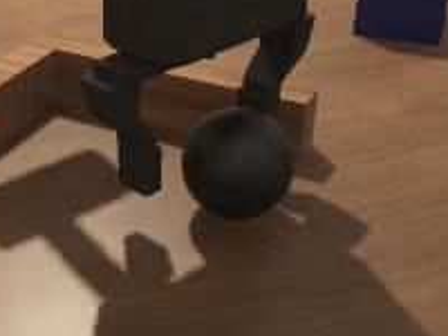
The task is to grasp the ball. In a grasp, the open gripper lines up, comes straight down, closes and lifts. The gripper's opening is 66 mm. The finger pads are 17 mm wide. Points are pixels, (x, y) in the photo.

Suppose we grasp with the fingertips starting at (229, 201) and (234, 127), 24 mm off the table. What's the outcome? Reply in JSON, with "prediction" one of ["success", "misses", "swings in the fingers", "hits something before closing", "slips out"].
{"prediction": "success"}
